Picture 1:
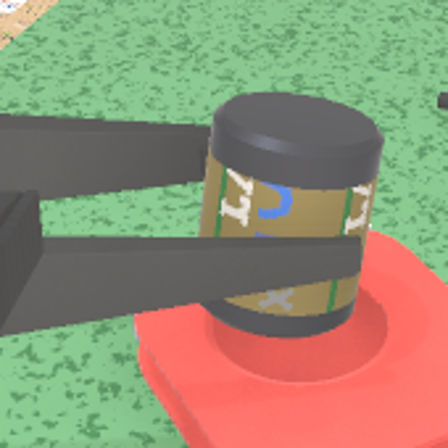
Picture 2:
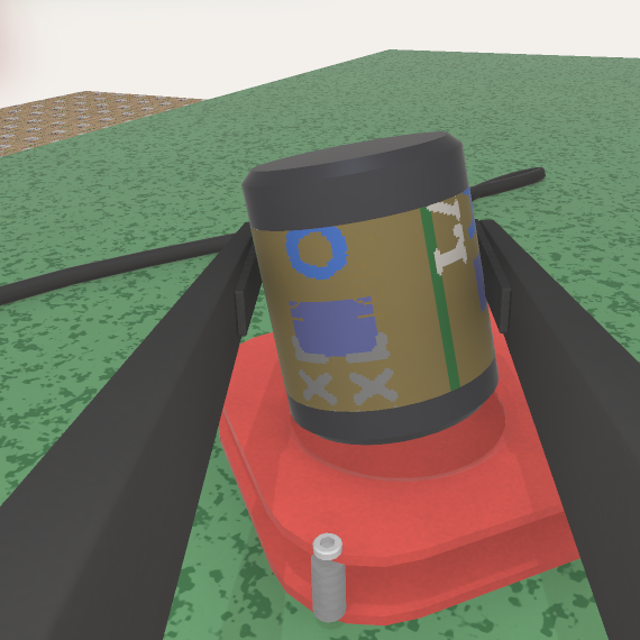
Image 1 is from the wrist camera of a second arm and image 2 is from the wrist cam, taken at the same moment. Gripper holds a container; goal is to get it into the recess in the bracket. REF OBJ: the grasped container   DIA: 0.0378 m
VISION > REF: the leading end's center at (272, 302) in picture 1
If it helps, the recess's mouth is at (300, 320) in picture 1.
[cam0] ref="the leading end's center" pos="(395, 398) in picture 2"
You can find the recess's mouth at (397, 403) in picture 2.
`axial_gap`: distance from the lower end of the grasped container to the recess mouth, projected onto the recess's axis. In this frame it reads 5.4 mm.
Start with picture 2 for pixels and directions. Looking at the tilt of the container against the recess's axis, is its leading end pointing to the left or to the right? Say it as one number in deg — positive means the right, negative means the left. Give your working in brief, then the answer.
Leading end at (395, 398)
30 mm back along its center line: (365, 238)
If it were straight, that would be at (396, 243)
The difference has a component of 31.6 px to the left
At about 5.88 px/mm, that's 31.6 / 5.88 = 5.4 mm
Its top leans asin(5.4 / 30) = 10° that way, so its leading end points to the right
=> 10
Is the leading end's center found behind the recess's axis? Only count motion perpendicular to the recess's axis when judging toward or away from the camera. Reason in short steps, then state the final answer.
Picture 2: leading end at (395, 398), recess at (397, 403)
Picture 1: leading end at (272, 302), recess at (300, 320)
Let g be the gap along the axis, d the offset away from picture 2's camera, and s the offset to the right in picture 2
s ≈ -0.4 mm
In picture 2 it looks 0.9 mm out along the axis: 0.84 g + 0.55 d = 0.9
In picture 1 it looks -6.6 mm across the axis (right is positive): 1.0 d + 0.05 s = -6.6
Solving: g = 5.4 mm, d = -6.6 mm
=> no
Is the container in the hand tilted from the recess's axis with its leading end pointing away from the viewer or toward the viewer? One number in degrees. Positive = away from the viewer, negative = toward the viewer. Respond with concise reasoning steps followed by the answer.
If it were straight, the container would be seen about 57° from end-on
It's seen about 66° from end-on
Its top leans 66 - 57 = 9° away from the viewer, so its leading end points toward the viewer
=> -9
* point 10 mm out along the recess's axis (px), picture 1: (300, 286)
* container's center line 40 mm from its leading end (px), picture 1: (296, 140)
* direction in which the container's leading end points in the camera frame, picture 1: [-0.15, 0.91, 0.38]
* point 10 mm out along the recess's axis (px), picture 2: (397, 357)
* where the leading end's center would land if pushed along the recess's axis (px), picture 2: (395, 423)
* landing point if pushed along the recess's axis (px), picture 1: (272, 320)
